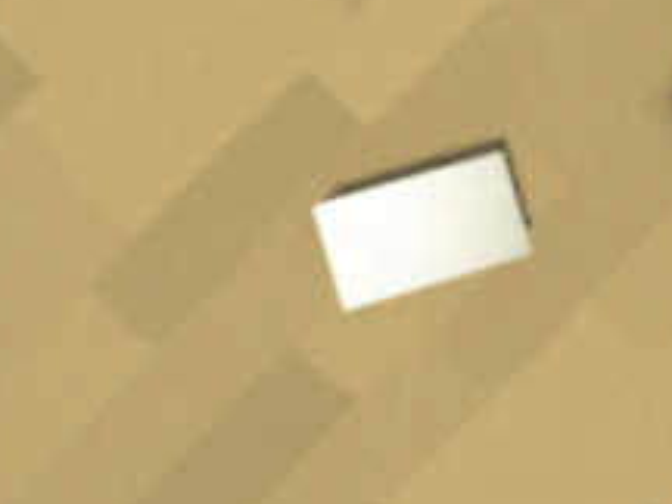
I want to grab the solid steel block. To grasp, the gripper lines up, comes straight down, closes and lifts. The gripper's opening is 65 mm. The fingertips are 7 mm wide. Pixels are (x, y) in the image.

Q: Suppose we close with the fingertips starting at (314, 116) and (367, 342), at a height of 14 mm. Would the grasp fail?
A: No
